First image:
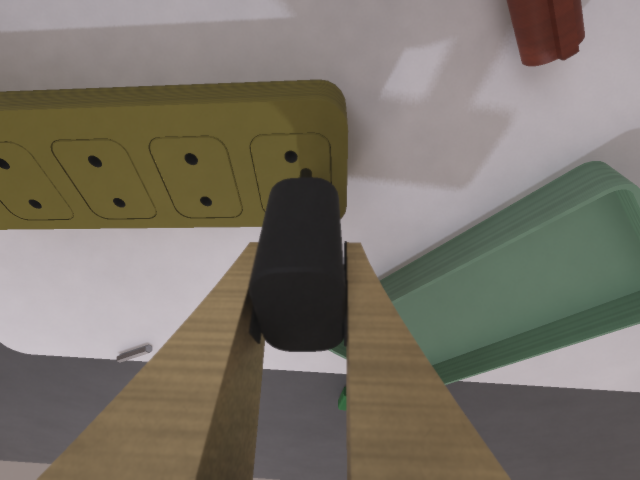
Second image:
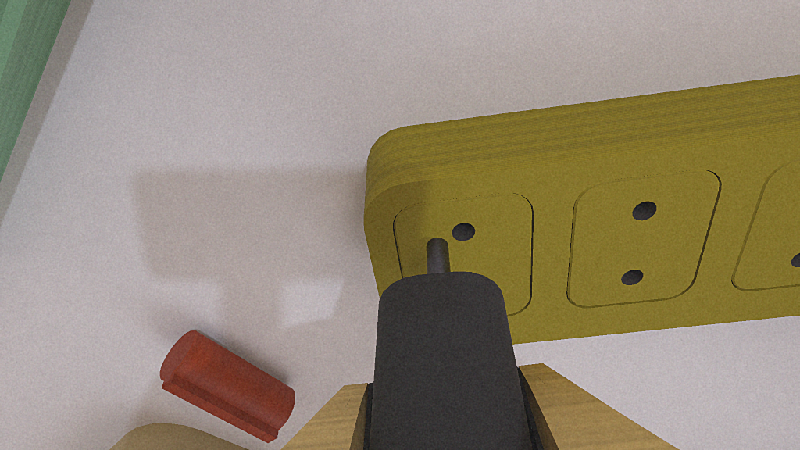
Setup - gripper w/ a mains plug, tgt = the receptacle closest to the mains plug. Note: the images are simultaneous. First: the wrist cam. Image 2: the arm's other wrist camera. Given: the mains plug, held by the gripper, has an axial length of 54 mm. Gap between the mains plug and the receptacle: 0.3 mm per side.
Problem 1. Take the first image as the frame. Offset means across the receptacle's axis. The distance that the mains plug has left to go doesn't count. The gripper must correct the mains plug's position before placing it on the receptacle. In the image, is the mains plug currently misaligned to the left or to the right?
To the right

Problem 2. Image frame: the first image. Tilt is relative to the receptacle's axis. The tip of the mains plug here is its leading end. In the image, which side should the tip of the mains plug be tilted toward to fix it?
Right

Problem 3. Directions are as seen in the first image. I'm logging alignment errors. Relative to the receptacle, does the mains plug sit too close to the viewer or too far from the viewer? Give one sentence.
It sits too far from the viewer.
